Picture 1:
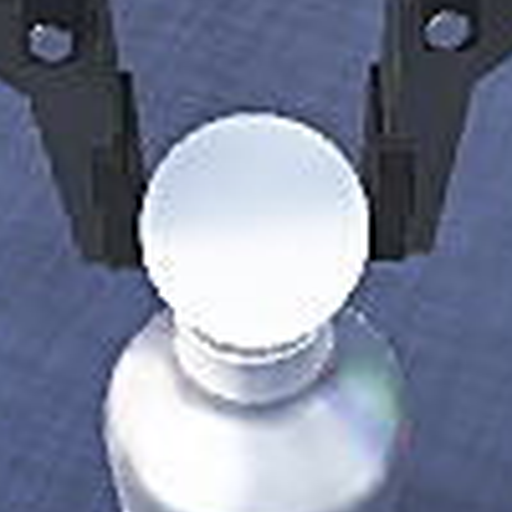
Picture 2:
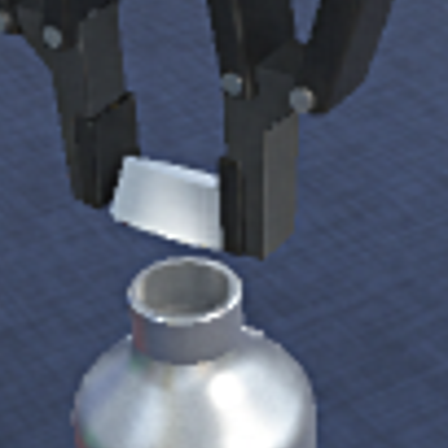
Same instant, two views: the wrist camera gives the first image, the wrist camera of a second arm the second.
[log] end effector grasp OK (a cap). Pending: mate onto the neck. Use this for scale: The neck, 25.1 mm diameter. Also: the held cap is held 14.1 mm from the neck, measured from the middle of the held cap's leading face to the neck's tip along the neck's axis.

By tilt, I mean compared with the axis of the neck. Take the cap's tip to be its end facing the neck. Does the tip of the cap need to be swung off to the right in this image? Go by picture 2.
Yes.
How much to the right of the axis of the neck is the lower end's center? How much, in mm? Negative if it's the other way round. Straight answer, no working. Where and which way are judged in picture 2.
-0.1
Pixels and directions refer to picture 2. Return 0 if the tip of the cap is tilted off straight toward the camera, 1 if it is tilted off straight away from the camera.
0
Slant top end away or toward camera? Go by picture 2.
toward
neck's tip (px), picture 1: (253, 295)
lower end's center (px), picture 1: (256, 241)
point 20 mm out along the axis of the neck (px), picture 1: (250, 210)
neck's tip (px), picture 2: (184, 288)
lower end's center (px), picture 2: (179, 232)
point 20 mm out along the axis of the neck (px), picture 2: (178, 212)
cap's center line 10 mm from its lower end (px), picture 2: (191, 188)
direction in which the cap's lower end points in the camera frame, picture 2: [-0.26, 0.96, 0.10]
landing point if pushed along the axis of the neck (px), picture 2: (183, 285)
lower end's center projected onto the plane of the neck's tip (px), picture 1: (257, 300)
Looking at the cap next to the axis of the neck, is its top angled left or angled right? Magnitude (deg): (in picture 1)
1° left
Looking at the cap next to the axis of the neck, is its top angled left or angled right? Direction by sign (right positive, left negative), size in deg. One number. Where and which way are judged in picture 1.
-1
